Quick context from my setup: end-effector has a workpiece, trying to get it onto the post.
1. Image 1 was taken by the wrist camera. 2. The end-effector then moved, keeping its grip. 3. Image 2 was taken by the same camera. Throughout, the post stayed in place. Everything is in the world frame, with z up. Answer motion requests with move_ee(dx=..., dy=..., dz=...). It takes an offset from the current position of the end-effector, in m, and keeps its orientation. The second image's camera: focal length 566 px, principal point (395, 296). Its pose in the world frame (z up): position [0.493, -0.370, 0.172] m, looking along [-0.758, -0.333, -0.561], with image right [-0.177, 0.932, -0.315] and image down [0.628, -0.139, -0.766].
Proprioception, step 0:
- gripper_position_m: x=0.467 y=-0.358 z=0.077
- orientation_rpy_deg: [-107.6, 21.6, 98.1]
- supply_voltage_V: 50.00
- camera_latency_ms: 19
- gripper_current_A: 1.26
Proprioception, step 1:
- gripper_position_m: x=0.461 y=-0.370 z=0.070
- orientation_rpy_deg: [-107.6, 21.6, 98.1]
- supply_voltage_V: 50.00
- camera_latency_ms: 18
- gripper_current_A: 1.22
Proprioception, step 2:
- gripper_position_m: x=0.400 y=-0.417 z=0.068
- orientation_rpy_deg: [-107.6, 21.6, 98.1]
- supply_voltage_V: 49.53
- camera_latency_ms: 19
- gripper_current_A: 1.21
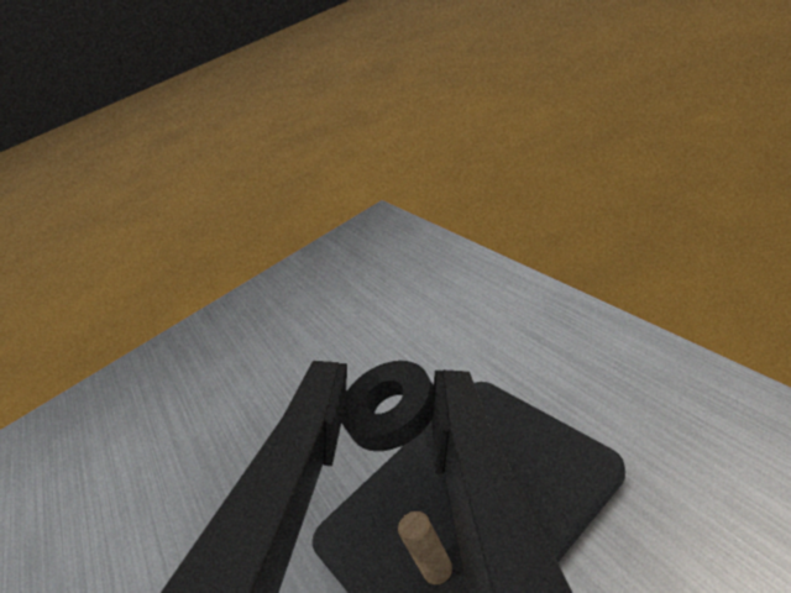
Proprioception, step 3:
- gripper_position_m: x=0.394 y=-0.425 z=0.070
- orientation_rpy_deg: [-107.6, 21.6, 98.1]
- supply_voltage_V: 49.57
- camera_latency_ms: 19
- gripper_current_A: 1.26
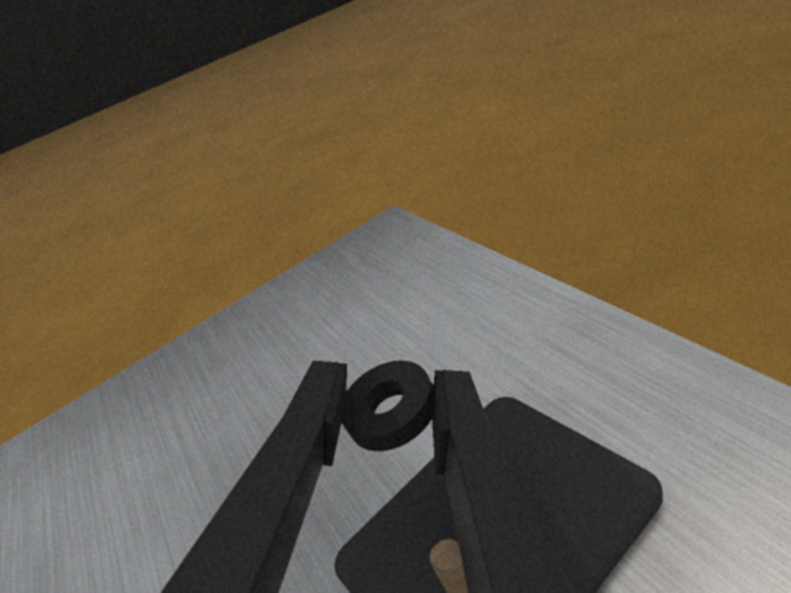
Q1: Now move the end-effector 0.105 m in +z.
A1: move_ee(dx=0.000, dy=0.000, dz=0.105)
